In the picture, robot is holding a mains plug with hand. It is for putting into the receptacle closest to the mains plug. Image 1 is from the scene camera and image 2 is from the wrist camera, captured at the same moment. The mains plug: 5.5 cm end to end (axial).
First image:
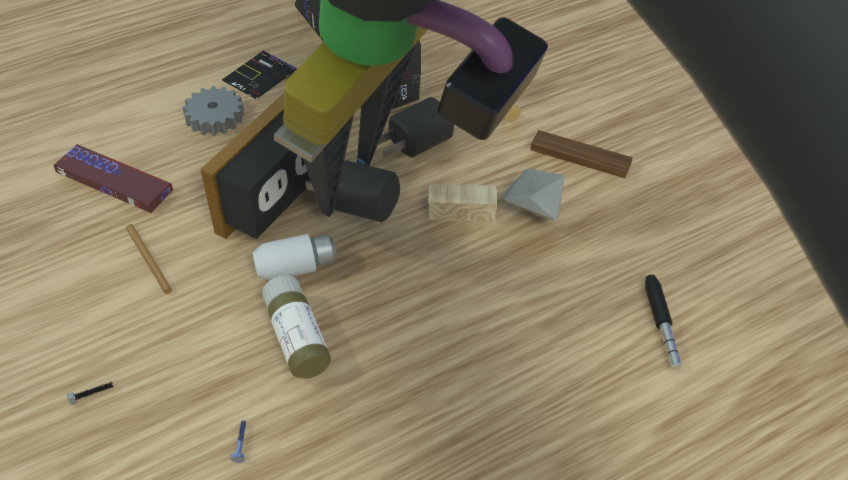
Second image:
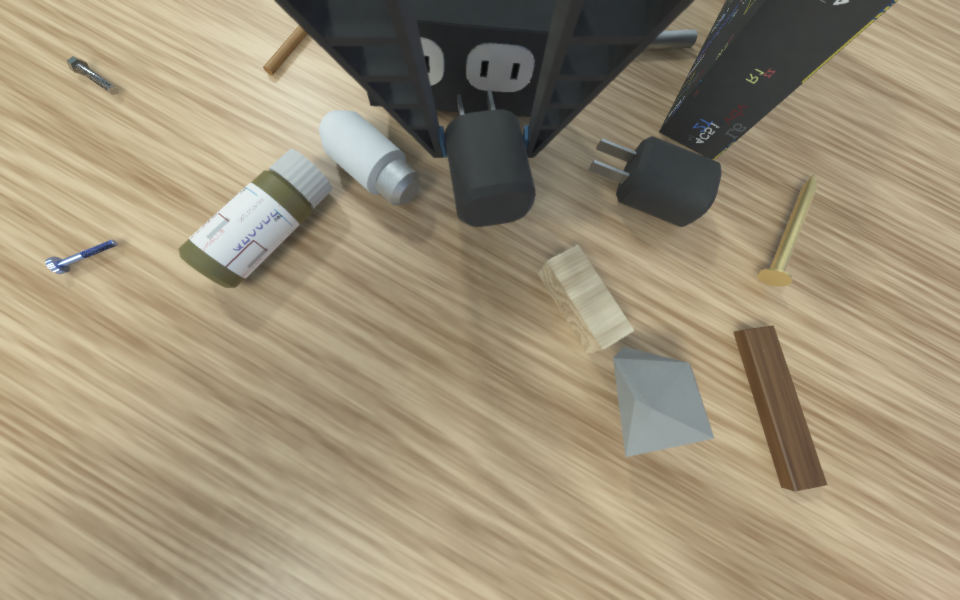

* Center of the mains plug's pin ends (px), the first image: (310, 177)
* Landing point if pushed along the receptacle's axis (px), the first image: (300, 172)
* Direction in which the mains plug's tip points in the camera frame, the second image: [-0.16, -0.94, 0.30]
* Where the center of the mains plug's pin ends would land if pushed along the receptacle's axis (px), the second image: (474, 82)
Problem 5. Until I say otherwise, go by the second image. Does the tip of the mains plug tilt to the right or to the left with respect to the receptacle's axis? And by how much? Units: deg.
Left, 9.5°
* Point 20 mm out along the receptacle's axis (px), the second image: (500, 111)
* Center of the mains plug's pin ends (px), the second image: (474, 97)
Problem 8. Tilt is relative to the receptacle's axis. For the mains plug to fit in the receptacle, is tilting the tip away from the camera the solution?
No
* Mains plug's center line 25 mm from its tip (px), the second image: (483, 146)
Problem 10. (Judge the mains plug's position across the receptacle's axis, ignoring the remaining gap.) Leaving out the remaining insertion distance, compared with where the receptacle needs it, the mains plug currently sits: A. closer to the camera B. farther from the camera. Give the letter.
B
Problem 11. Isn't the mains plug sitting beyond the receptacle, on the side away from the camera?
Yes
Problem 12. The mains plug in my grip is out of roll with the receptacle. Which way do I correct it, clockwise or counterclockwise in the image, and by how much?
Clockwise, by 5.5°.
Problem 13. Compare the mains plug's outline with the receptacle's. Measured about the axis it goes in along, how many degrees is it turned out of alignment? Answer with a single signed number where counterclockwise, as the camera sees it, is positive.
+5.5 degrees
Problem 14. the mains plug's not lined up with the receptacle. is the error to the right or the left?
to the left
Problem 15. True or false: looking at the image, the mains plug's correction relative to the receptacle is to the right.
True
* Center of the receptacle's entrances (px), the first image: (309, 155)
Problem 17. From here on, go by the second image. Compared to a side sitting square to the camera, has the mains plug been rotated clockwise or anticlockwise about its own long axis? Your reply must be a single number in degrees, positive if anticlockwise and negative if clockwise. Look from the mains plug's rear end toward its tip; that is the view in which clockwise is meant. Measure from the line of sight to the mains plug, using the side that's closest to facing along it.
-7.8
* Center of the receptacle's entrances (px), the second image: (499, 70)
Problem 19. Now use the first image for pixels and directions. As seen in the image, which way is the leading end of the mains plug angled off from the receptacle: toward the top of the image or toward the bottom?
bottom
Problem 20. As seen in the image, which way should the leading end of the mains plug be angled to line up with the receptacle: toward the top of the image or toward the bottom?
top
